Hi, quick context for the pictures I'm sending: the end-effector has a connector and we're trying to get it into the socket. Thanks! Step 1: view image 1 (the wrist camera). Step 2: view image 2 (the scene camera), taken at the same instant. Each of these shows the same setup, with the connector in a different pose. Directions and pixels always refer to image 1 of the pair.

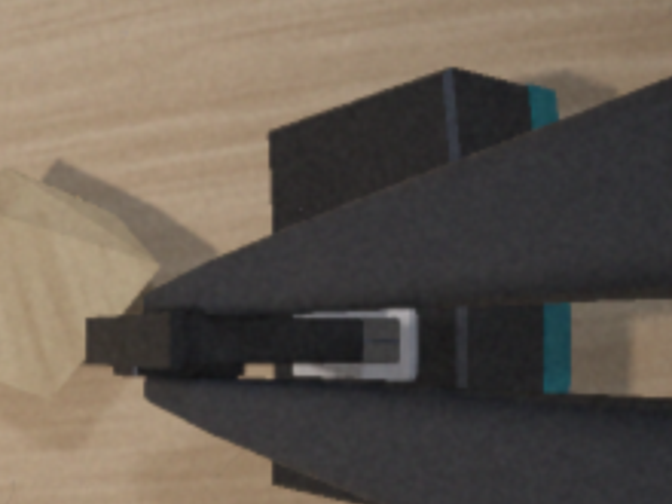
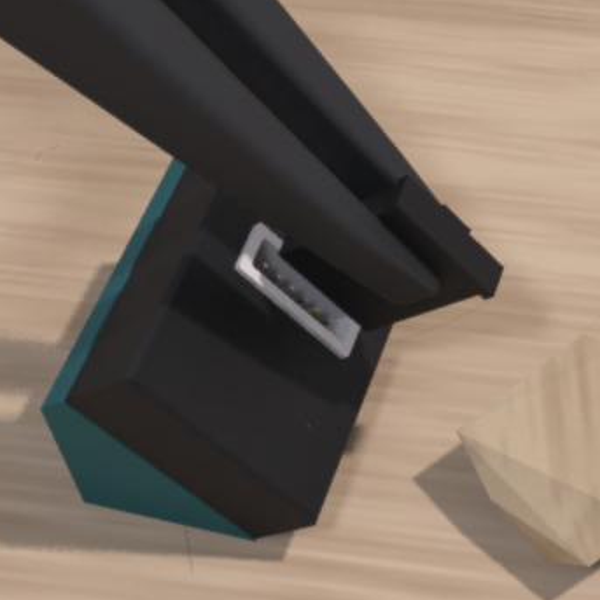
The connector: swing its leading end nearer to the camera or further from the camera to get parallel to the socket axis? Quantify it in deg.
0°
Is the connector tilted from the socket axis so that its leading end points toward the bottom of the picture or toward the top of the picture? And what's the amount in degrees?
0°
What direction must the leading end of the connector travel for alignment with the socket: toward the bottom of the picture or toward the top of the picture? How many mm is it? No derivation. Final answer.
0.0 mm
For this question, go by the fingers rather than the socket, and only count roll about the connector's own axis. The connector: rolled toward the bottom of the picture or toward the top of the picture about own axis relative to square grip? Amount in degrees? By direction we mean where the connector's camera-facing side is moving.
0°
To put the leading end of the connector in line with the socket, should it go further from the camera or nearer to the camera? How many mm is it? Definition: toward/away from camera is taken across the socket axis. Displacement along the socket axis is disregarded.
0.0 mm
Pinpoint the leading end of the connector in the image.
(313, 341)
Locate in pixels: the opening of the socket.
(346, 341)
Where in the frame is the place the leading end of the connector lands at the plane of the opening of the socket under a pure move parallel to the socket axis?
(346, 341)

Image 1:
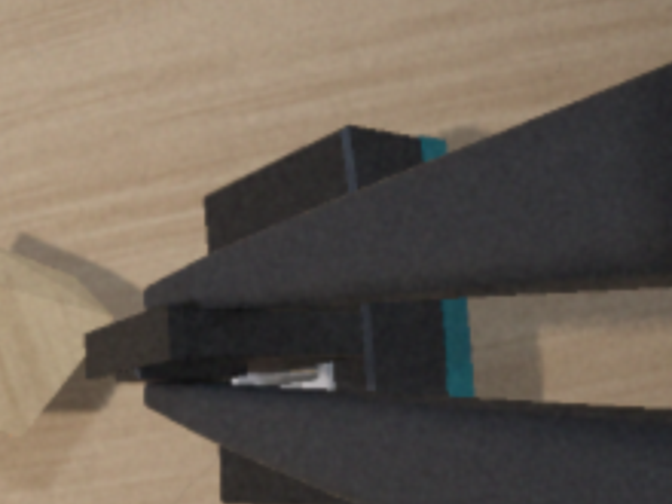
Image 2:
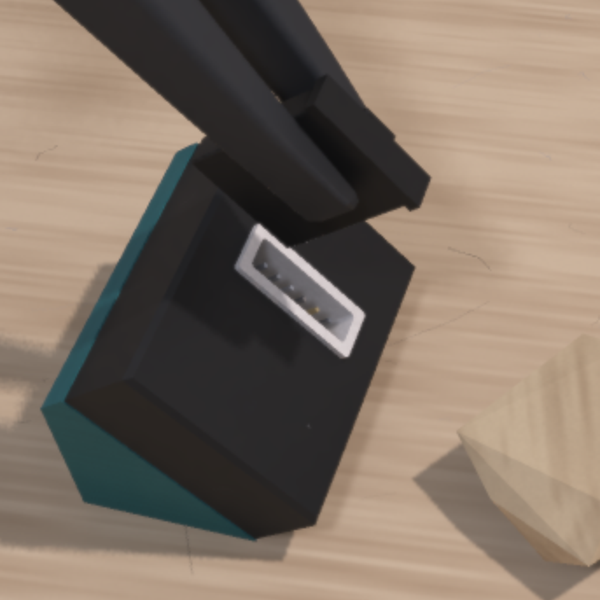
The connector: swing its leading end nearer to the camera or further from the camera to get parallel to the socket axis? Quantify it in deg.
Further, 2°
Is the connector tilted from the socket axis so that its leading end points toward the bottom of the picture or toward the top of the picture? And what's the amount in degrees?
0°
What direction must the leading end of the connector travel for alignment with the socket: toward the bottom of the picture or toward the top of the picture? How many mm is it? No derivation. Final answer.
Down, 3.1 mm
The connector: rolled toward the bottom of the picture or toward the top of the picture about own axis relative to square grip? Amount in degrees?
Up, 7°
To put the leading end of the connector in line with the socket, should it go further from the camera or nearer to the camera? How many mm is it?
Further, 21.3 mm
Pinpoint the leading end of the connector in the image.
(313, 345)
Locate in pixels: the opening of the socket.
(275, 366)
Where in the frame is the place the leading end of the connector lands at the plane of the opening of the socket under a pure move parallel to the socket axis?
(366, 345)
